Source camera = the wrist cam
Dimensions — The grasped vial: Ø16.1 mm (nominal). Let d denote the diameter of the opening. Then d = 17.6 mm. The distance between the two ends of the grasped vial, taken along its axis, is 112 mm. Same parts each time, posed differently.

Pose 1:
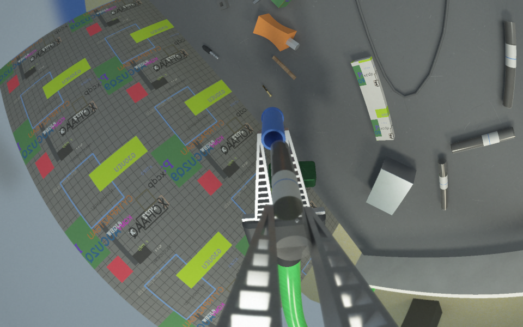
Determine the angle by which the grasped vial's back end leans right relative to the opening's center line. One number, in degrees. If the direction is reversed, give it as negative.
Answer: 1
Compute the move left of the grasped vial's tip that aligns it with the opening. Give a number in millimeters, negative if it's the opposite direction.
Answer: 5.1
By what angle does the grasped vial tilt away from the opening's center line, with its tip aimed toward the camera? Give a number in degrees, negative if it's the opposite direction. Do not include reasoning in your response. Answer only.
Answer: -8
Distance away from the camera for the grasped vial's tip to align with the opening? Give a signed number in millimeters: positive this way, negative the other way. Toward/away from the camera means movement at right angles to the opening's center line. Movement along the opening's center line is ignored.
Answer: -2.1
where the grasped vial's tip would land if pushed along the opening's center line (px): [279, 141]

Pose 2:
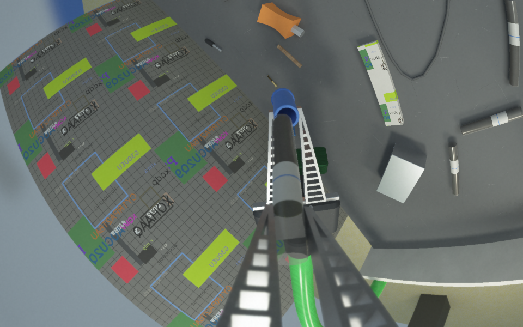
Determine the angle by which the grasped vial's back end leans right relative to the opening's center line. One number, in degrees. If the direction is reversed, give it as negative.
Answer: -2
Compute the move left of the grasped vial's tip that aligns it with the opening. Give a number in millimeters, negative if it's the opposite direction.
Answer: -4.8
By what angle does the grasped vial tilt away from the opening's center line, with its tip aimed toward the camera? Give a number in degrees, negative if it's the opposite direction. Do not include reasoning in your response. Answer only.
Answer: 9
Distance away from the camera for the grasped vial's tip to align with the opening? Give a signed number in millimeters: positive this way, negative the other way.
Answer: 2.5
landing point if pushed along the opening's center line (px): [280, 115]

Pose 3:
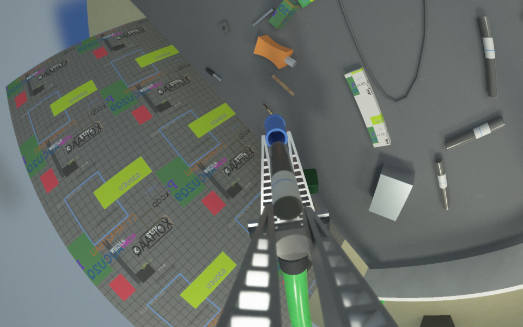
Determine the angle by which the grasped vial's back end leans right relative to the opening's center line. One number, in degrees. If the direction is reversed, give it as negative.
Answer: 1
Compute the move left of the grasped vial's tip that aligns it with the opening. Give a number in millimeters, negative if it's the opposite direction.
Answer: 0.2
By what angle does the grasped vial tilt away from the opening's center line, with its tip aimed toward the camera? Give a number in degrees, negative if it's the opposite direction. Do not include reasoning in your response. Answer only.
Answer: -1
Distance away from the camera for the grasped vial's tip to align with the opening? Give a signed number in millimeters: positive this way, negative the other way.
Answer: 0.6
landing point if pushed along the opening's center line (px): [276, 138]

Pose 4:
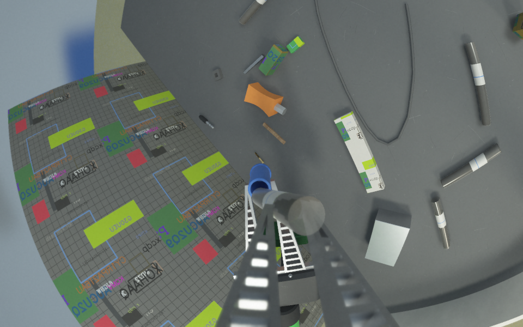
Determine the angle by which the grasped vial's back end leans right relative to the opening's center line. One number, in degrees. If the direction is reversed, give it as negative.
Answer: 10
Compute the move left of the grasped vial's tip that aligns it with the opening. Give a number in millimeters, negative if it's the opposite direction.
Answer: 1.2
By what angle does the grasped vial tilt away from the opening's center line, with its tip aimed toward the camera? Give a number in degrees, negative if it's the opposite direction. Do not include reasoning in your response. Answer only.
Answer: -18
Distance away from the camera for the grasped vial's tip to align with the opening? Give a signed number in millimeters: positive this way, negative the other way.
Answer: -2.5
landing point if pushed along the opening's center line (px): [260, 191]

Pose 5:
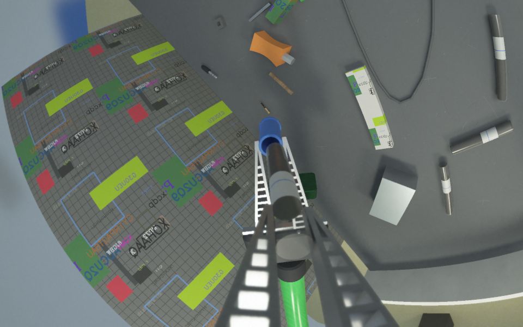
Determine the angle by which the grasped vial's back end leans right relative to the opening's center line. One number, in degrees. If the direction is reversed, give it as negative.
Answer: 3
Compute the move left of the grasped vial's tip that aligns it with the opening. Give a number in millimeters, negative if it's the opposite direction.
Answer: 3.6
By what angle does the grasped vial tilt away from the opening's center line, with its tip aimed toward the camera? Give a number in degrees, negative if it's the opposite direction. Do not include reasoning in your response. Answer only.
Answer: -3
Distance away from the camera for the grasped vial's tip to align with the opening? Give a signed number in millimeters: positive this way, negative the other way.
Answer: -0.7
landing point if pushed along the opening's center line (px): [274, 146]

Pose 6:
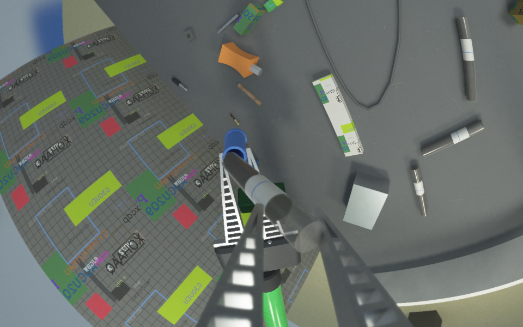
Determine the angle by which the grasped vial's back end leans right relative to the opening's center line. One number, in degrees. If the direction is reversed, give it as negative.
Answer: 19
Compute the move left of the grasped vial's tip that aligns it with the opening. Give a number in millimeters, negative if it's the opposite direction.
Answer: -3.5
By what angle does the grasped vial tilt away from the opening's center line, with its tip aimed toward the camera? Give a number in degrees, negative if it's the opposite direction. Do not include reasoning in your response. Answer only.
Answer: -7
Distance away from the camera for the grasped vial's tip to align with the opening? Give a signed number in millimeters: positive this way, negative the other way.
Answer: 2.5
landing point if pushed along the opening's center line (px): [230, 154]

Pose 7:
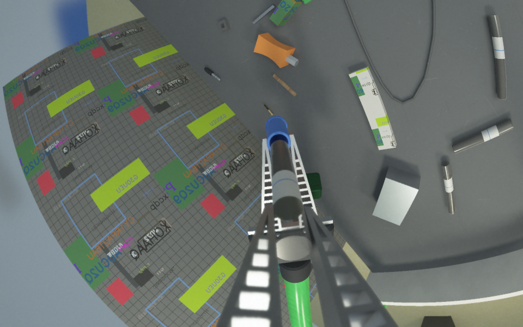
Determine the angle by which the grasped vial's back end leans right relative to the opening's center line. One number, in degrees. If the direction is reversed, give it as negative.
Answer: 0
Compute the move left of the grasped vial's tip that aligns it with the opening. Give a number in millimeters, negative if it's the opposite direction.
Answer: 0.0
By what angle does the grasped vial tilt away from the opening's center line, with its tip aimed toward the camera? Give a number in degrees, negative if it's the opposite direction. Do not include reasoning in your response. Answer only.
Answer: 0
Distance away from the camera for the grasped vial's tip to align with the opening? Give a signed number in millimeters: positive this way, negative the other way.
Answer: 0.0
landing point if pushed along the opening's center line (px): [278, 143]
